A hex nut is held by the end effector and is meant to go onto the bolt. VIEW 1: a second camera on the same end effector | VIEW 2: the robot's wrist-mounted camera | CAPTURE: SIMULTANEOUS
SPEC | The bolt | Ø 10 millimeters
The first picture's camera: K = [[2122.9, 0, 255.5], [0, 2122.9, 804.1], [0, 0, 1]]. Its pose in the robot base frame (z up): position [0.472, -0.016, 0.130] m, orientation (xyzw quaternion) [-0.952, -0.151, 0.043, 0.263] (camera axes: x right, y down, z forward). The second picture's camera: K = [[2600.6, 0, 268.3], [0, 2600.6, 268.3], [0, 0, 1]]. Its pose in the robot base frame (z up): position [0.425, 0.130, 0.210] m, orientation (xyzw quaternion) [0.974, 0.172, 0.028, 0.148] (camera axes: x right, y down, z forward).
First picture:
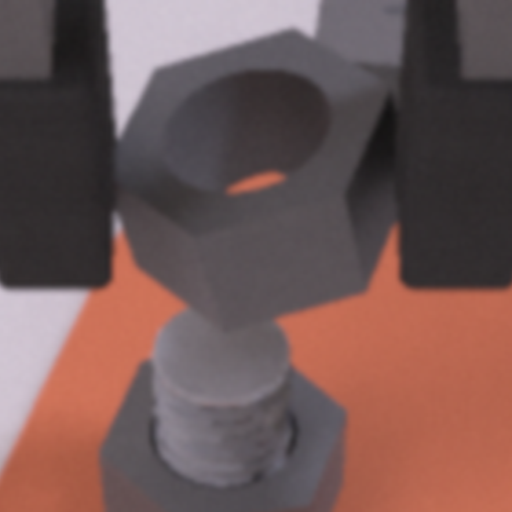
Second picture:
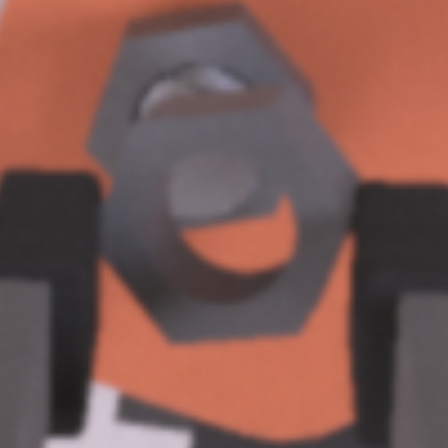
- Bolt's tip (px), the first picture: (221, 348)
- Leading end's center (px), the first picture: (272, 230)
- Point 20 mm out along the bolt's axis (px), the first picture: (216, 120)
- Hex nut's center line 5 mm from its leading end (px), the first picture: (257, 172)
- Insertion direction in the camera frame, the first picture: [0.00, 0.51, 0.86]
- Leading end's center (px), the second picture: (243, 198)
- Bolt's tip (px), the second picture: (197, 157)
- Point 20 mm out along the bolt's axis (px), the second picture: (190, 232)
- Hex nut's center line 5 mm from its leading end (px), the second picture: (228, 216)
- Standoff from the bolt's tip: 11 mm
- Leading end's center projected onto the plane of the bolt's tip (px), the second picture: (244, 158)
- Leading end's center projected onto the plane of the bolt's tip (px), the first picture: (272, 348)
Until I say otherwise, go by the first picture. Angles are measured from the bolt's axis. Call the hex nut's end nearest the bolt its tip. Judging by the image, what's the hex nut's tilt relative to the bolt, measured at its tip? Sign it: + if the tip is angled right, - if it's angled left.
12°
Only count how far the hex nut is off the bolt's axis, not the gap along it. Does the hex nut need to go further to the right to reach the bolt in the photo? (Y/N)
N
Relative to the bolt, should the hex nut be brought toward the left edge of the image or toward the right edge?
It should be brought toward the left edge.
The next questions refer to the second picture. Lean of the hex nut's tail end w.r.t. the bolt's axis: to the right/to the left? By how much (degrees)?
12 deg left
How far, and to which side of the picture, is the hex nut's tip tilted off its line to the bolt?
12° to the right
